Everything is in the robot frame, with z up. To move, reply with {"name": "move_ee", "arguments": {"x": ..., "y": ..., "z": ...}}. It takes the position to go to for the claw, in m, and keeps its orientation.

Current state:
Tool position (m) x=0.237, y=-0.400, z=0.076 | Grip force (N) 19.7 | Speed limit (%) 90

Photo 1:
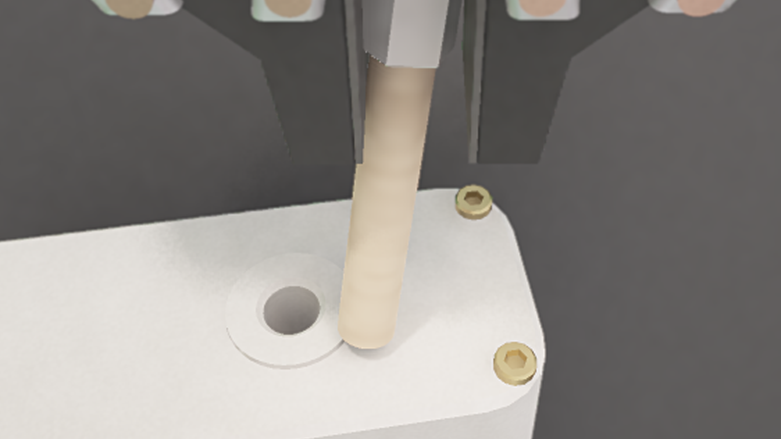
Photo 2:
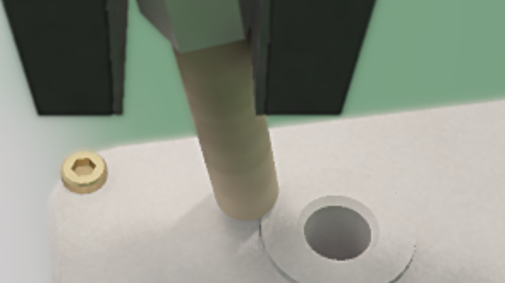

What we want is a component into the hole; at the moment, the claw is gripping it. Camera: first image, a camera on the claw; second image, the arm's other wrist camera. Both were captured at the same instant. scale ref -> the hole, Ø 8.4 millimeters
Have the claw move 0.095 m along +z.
{"name": "move_ee", "arguments": {"x": 0.237, "y": -0.400, "z": 0.171}}
